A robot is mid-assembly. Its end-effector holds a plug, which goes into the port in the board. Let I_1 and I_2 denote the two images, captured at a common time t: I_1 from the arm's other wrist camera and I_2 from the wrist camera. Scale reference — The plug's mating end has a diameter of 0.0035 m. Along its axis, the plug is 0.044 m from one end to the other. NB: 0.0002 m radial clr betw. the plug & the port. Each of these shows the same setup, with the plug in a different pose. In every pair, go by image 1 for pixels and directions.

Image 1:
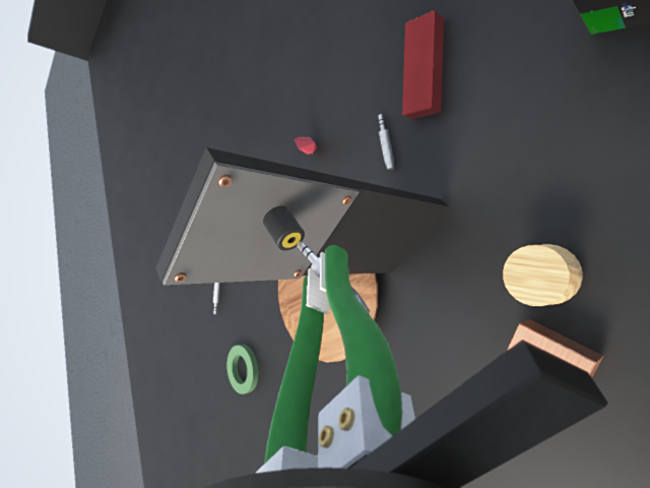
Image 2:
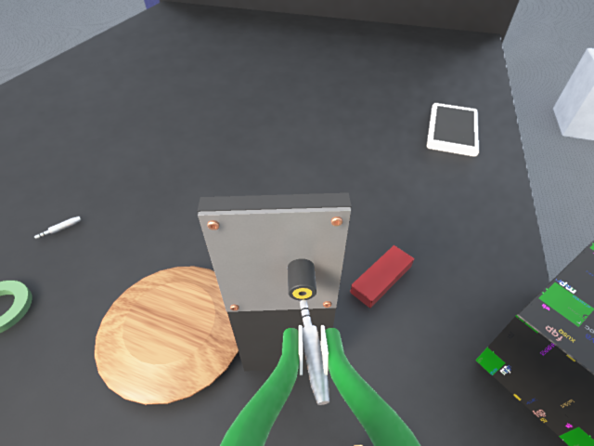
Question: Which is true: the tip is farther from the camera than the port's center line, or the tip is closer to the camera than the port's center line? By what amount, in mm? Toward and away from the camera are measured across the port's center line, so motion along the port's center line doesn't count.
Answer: Farther, 2.3 mm
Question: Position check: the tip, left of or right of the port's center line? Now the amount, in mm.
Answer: Right, 2.0 mm
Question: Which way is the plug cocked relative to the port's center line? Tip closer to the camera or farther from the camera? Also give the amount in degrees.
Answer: Farther, 3°
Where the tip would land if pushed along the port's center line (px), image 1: (297, 240)

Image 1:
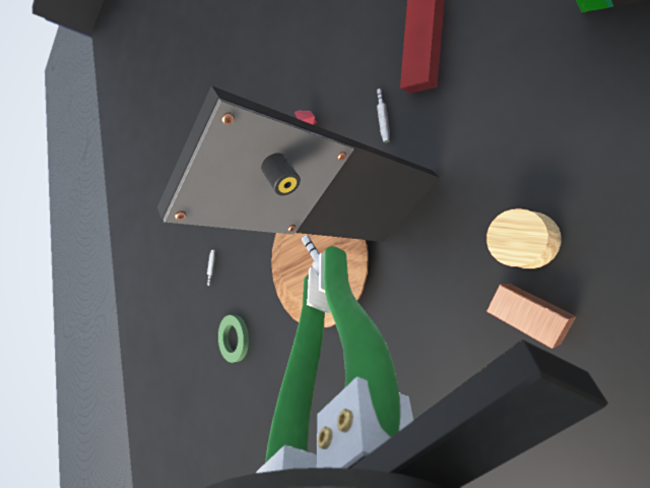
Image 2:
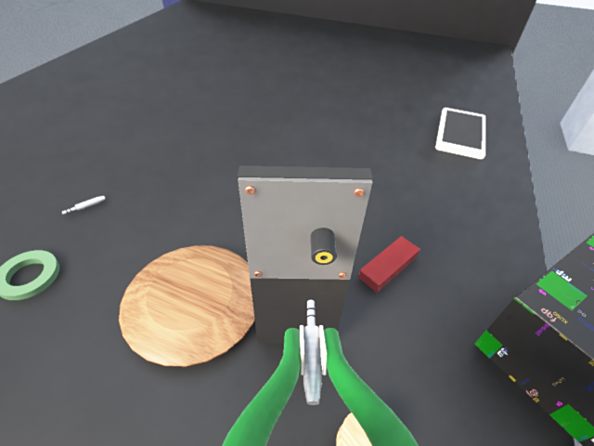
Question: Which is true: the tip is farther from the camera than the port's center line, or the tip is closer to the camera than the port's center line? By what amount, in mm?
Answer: Farther, 4.2 mm
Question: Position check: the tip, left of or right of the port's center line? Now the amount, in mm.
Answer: Left, 6.2 mm
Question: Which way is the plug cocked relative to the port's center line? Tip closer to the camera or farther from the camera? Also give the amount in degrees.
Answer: Closer, 1°
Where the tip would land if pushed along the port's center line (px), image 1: (279, 197)

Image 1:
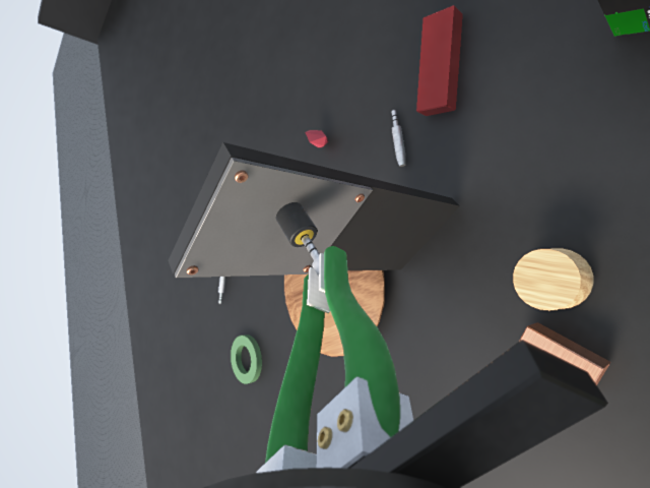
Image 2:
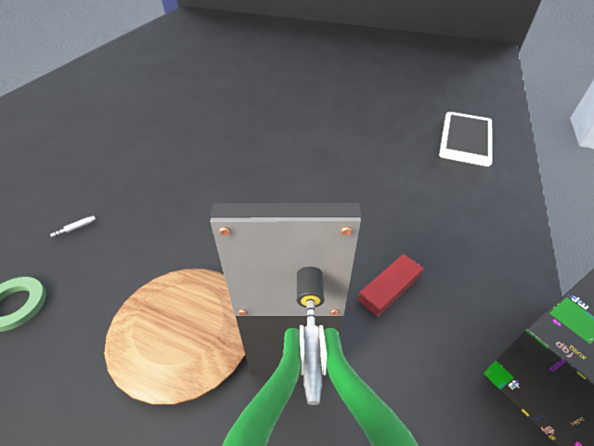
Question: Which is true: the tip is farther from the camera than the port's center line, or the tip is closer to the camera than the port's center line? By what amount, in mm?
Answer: 0.0 mm
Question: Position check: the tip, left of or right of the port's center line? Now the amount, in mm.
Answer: 0.0 mm
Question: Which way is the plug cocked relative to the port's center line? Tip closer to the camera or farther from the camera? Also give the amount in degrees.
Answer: 0°
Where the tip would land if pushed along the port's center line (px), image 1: (304, 237)

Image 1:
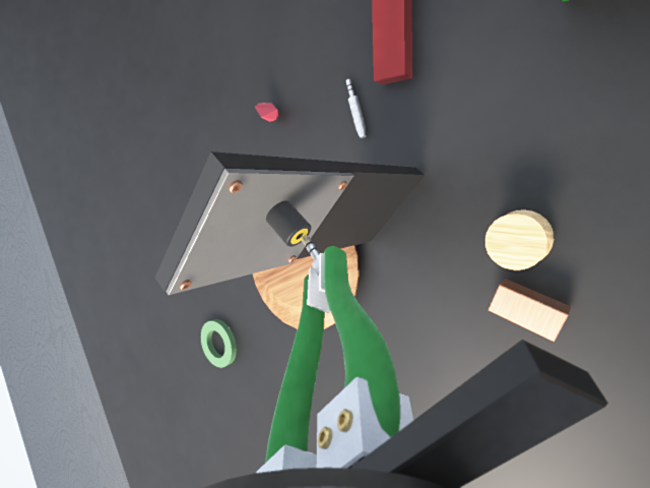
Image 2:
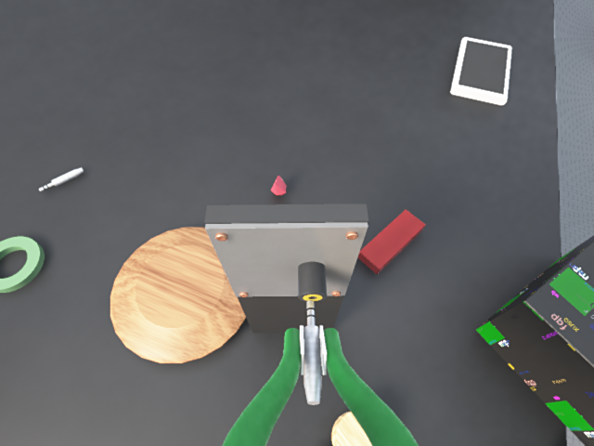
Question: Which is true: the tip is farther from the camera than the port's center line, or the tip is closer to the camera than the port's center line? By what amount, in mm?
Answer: Farther, 3.5 mm
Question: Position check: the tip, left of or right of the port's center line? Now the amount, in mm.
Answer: Right, 1.3 mm
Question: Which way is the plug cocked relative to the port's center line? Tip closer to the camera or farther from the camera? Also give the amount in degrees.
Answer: Farther, 11°
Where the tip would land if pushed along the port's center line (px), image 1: (303, 236)

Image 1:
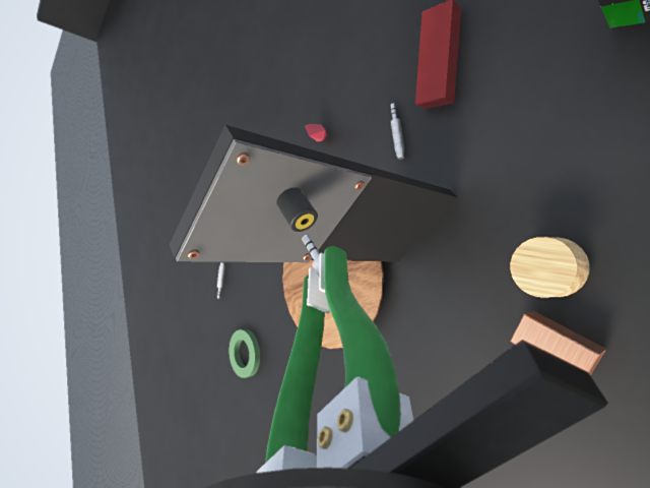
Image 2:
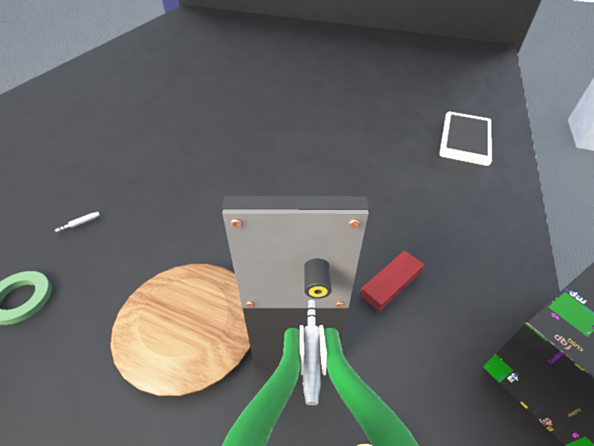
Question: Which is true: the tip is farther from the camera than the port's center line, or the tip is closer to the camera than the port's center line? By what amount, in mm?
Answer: Farther, 0.8 mm
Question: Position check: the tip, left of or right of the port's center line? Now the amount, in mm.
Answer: Left, 3.5 mm
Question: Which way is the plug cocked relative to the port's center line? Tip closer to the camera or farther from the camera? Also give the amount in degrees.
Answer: Closer, 2°
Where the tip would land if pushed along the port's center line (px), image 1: (298, 226)
